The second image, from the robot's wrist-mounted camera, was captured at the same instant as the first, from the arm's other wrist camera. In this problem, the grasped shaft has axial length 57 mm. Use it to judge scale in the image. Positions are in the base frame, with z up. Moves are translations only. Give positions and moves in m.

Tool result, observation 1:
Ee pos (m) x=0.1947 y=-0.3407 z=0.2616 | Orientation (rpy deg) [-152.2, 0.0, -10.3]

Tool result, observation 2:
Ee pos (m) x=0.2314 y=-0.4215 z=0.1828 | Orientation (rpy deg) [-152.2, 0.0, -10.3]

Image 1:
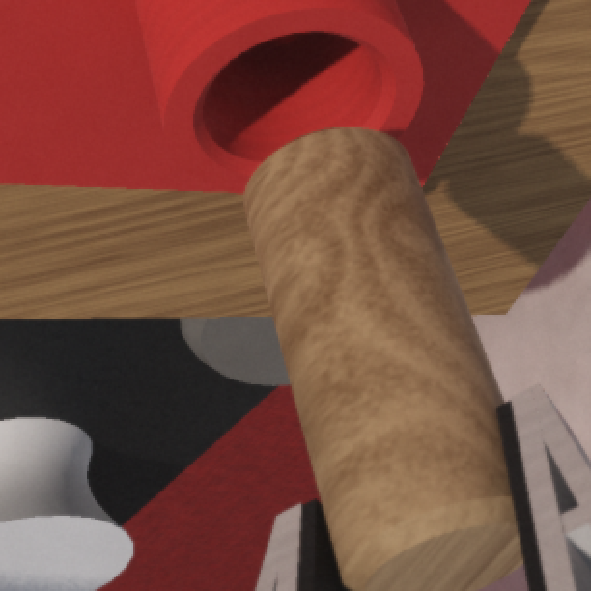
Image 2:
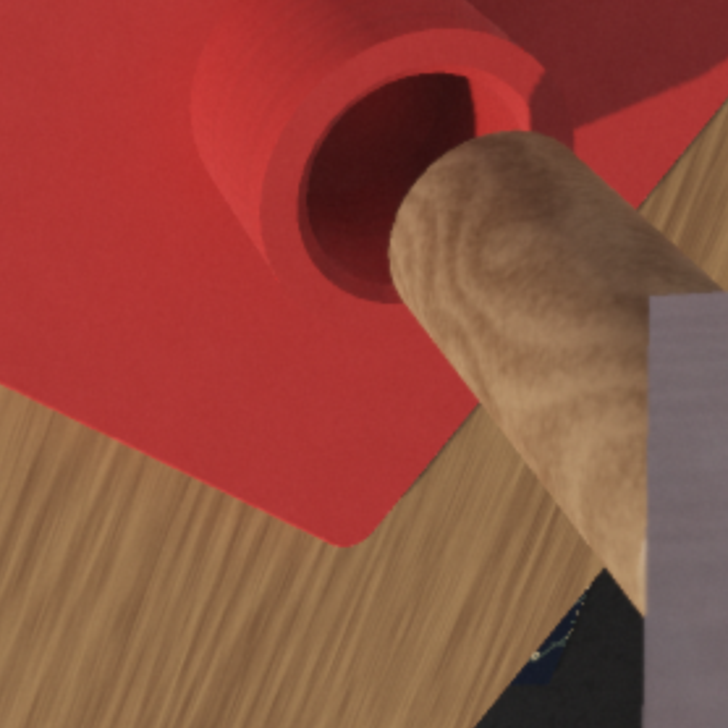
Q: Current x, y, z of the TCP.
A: x=0.2314 y=-0.4215 z=0.1828
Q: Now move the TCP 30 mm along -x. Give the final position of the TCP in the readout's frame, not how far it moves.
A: x=0.2014 y=-0.4215 z=0.1828
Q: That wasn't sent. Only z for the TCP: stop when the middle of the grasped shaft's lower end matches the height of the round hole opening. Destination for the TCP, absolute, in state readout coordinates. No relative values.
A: x=0.2314 y=-0.4215 z=0.1715
